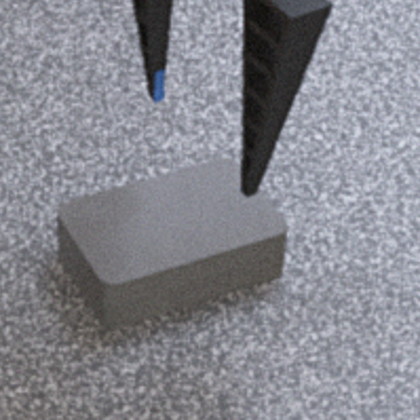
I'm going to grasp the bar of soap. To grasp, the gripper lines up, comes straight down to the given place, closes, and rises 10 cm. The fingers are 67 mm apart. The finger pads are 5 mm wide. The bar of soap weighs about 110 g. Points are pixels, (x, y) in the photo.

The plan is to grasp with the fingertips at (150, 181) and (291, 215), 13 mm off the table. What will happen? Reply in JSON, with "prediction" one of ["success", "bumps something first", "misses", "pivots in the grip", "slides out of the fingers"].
{"prediction": "slides out of the fingers"}
